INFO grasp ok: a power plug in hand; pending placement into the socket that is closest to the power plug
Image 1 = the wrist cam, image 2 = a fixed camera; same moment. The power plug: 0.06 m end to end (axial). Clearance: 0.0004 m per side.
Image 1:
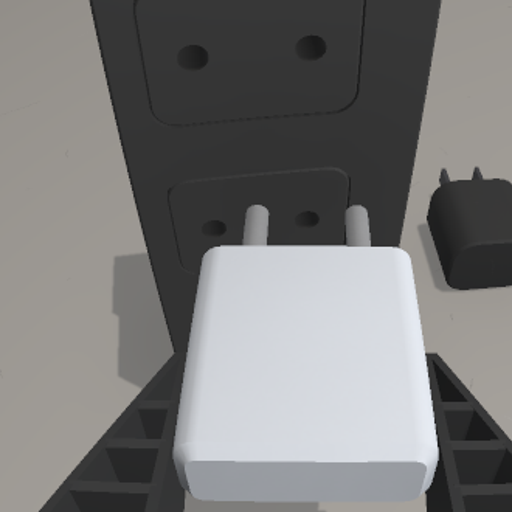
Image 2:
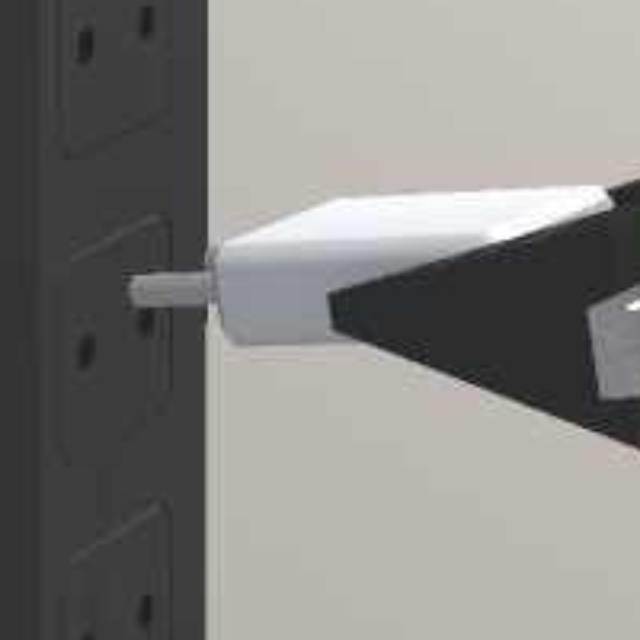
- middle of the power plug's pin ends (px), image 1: [306, 212]
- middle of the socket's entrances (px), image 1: [260, 224]
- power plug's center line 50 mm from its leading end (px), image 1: [305, 425]
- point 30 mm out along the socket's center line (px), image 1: [276, 348]
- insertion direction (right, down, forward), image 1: [-0.13, -0.85, 0.52]
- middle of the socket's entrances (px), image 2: [117, 336]
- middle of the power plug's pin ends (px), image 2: [173, 276]
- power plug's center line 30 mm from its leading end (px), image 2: [362, 268]
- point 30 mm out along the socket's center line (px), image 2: [322, 362]
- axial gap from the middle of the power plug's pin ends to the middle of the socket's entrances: 4.3 mm
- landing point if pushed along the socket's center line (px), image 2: [144, 272]
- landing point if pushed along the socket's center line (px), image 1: [303, 196]
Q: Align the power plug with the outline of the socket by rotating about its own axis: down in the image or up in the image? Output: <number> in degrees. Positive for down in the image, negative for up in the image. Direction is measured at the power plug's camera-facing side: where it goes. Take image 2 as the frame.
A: 0
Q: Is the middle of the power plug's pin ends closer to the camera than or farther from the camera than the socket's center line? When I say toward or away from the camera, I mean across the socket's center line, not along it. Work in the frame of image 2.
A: farther
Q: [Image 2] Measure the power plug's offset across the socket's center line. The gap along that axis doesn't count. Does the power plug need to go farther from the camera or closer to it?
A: Closer to the camera, by 6.6 mm.
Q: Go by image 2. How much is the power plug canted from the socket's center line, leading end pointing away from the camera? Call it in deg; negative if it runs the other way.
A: 10
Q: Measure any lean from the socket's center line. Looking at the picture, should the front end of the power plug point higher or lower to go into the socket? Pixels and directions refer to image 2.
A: higher
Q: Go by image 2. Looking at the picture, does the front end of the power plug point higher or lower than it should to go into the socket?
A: lower
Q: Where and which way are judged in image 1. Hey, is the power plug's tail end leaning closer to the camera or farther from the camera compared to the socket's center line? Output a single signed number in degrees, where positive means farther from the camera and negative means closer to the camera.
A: -11
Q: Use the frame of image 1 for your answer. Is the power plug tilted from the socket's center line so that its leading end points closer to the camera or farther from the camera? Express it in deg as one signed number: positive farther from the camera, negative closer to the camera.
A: 11
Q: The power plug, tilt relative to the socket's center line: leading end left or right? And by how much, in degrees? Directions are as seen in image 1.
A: right, 7°
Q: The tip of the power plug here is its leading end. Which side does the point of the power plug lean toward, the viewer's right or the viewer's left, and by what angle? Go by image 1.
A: The viewer's right, 7°
